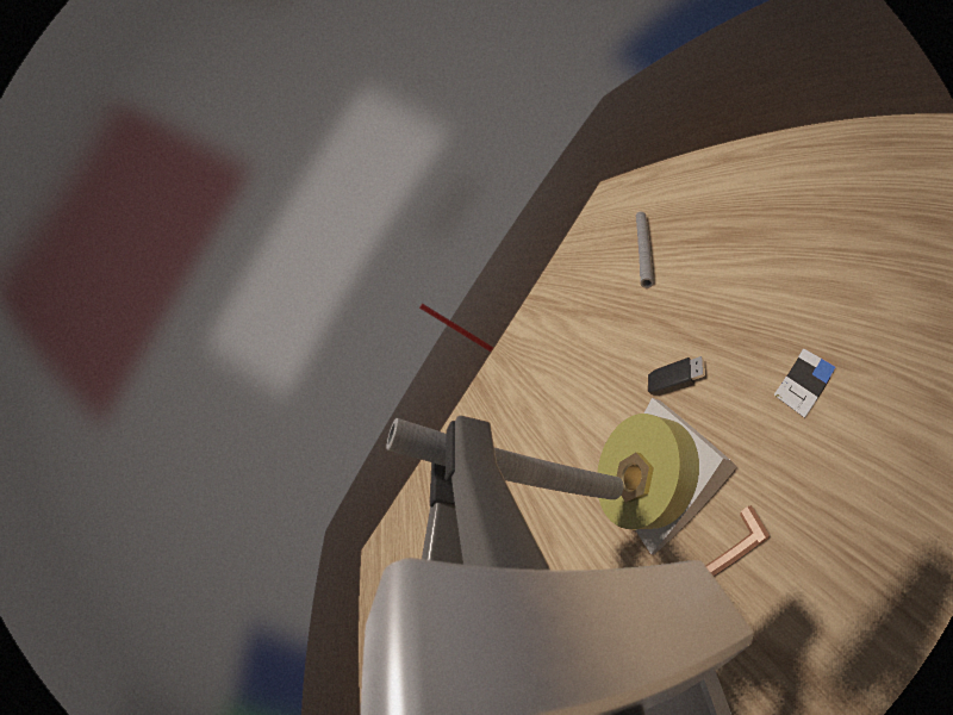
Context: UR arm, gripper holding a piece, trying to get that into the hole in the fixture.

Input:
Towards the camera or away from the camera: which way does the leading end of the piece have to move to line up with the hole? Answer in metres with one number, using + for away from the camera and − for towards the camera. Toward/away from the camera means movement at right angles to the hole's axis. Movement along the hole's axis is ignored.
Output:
0.0012

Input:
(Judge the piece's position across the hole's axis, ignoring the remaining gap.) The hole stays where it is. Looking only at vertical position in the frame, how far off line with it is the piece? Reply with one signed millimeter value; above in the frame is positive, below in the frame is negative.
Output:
-6.7 mm

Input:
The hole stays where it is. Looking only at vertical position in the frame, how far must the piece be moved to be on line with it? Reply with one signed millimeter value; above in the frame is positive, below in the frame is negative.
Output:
+6.7 mm

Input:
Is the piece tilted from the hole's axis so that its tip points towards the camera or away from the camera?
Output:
away

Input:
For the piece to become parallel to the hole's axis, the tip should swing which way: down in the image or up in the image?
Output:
up
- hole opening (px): [630, 477]
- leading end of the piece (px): [614, 488]
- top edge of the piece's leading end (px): [616, 476]
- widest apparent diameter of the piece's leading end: 24 px
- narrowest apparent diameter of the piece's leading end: 17 px
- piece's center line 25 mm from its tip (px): [579, 481]
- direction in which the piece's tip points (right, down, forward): [0.89, 0.34, 0.31]
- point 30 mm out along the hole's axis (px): [588, 472]
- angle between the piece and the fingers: 90°

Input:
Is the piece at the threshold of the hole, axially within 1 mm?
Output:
no
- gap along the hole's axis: 0.0120 m
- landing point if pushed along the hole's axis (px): [630, 489]
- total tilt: 6°
